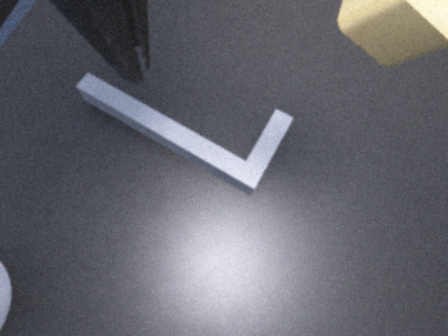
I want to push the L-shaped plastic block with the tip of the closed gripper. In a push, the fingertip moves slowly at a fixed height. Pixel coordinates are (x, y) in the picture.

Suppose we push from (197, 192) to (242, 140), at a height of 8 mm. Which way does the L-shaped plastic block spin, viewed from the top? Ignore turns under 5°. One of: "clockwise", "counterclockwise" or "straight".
counterclockwise
